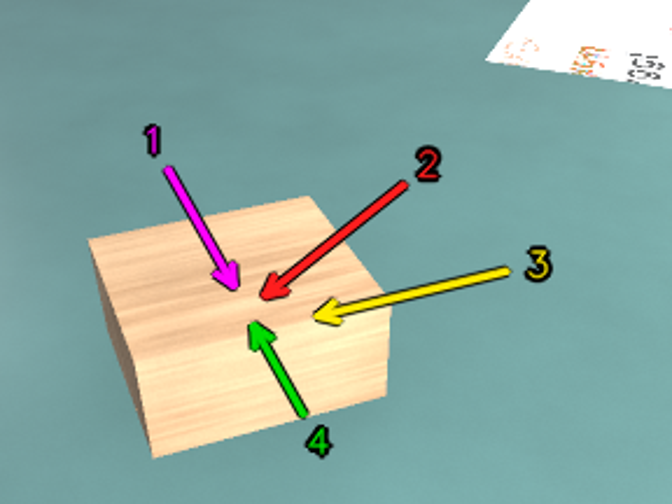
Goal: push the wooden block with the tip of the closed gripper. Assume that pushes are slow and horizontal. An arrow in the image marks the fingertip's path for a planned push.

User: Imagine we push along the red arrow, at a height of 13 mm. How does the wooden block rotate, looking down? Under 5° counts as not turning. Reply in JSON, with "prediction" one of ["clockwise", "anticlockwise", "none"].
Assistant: {"prediction": "anticlockwise"}
